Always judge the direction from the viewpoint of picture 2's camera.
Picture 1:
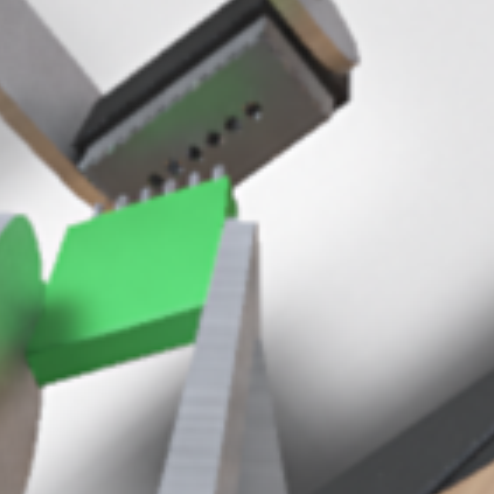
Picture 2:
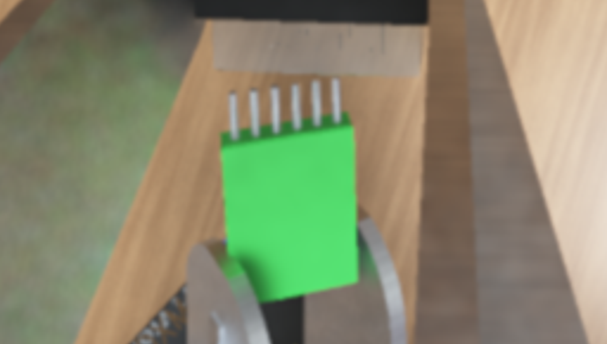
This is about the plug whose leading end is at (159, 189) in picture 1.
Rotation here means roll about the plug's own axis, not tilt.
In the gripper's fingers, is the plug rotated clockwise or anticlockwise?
Clockwise

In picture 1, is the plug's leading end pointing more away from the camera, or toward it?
Away
